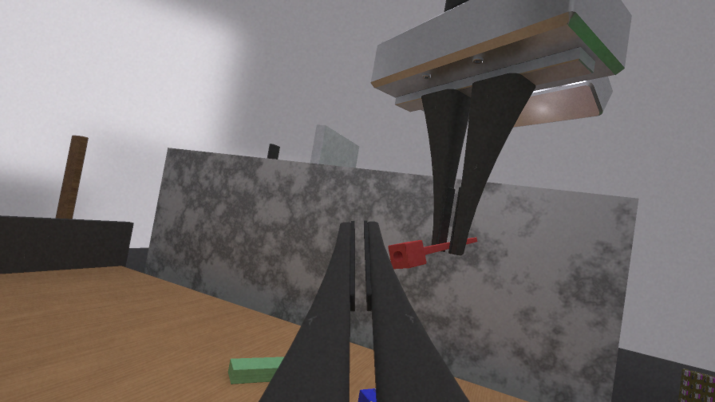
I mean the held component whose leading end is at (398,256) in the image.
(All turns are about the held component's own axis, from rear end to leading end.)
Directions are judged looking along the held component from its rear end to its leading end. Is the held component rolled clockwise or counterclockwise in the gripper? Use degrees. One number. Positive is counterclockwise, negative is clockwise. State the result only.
-15
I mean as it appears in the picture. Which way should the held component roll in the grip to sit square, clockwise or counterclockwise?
clockwise
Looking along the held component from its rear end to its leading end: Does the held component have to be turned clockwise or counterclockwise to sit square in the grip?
counterclockwise
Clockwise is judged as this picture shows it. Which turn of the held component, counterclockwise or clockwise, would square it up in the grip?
clockwise
